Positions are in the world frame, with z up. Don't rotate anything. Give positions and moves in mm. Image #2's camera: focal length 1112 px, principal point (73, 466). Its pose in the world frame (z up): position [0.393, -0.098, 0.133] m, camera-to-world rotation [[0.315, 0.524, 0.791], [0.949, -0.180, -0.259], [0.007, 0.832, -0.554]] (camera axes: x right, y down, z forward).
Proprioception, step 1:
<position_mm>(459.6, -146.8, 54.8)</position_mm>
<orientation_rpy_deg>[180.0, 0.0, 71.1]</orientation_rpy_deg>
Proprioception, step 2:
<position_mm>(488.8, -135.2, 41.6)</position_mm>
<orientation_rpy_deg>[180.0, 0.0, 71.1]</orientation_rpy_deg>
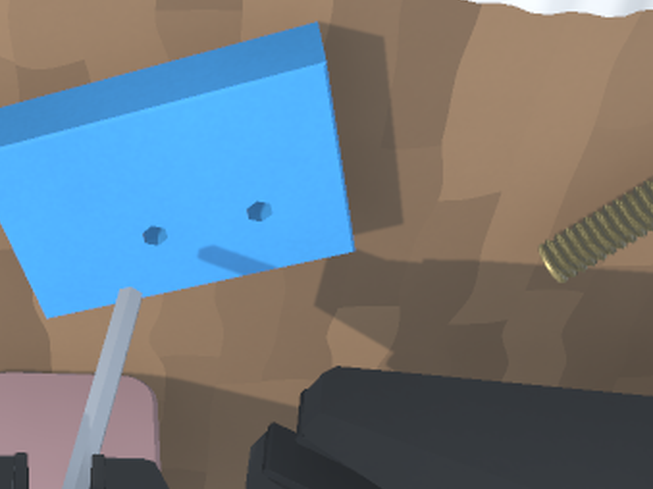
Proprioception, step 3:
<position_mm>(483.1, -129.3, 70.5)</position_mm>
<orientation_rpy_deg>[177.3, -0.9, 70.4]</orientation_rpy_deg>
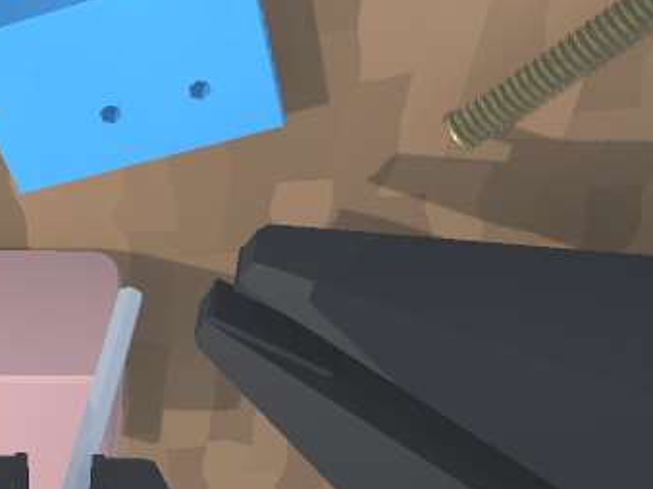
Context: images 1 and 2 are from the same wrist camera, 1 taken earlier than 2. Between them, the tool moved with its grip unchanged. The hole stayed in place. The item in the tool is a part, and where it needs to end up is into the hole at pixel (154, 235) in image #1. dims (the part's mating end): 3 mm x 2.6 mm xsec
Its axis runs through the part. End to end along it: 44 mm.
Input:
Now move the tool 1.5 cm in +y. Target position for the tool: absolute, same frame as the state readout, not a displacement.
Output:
(483.1, -114.3, 70.5)
